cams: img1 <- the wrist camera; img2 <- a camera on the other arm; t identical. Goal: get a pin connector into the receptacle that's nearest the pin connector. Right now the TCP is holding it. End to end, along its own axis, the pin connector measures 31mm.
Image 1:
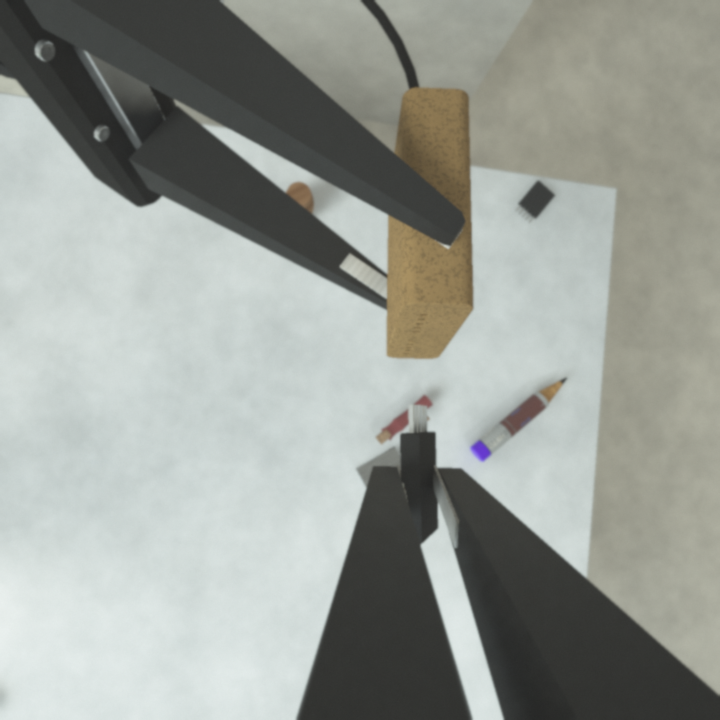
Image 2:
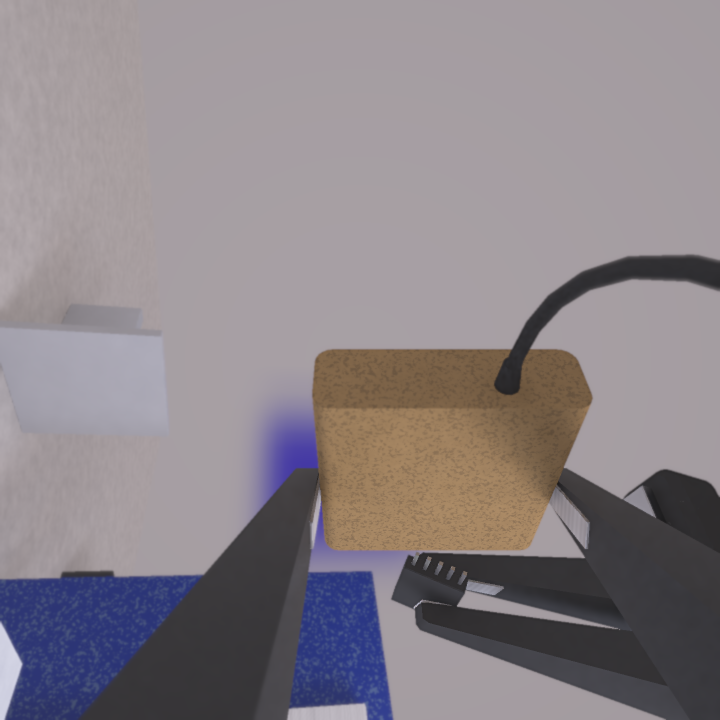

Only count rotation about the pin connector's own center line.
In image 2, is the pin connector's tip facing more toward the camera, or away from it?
Toward
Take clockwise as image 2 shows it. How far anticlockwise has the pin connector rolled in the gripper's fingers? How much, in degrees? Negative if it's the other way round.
-20.5
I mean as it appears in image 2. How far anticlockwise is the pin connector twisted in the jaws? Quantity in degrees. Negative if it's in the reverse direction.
-20.5
